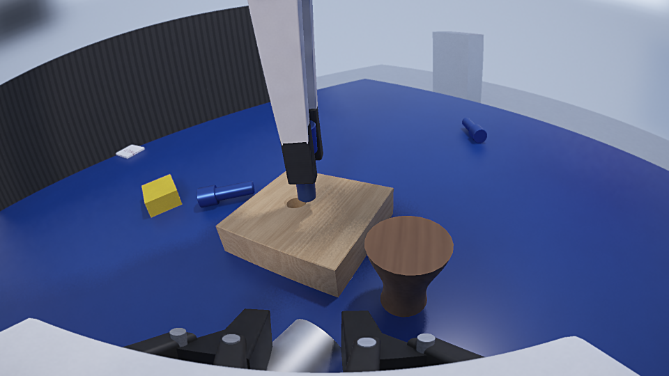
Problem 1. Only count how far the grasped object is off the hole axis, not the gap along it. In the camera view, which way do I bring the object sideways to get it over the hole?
To the left
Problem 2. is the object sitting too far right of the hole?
yes
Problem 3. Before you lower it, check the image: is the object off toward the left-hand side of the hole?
No
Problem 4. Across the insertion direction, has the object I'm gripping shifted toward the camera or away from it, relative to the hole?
It has shifted toward the camera.
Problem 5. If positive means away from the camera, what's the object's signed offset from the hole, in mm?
-11.6 mm
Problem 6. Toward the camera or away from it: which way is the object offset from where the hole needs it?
Toward
